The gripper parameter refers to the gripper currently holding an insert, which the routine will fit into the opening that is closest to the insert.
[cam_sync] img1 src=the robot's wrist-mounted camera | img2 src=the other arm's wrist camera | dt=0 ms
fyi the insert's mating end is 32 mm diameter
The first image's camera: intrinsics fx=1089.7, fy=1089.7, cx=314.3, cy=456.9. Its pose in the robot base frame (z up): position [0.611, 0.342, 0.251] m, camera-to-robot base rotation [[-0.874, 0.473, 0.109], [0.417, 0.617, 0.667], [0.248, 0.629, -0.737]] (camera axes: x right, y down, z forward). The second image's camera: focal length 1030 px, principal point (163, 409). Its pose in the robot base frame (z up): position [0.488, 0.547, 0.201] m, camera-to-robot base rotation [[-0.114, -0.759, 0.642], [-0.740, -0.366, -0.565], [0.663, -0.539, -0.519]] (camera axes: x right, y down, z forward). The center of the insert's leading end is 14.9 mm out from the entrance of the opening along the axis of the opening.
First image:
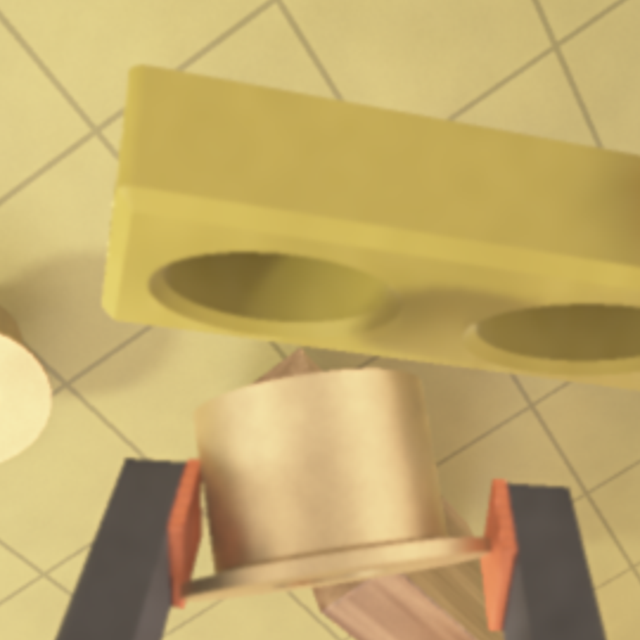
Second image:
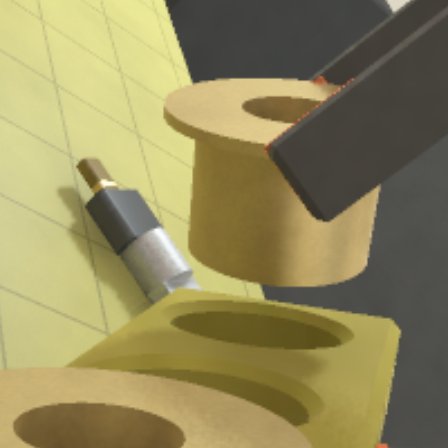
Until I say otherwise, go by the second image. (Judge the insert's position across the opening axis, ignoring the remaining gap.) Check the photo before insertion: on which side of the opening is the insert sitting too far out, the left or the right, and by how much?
The right, 2.0 mm
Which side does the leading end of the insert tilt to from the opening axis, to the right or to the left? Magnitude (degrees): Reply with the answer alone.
1° right
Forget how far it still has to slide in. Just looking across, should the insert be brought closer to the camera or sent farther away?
farther away
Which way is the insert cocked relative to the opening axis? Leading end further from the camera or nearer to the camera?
Further
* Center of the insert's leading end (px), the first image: (307, 400)
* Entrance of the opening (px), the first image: (275, 299)
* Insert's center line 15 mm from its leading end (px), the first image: (323, 506)
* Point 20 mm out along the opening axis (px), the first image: (264, 436)
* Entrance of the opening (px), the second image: (256, 322)
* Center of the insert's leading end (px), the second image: (277, 249)
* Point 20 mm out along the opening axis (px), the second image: (270, 216)
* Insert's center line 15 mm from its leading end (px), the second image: (286, 167)
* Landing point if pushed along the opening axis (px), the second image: (266, 330)
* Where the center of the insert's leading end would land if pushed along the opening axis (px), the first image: (314, 298)
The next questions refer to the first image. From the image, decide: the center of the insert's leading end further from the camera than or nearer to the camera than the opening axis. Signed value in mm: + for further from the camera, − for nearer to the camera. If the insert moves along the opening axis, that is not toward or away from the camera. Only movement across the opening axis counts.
-1.7
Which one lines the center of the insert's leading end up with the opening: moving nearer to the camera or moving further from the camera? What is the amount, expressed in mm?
1.7 mm further
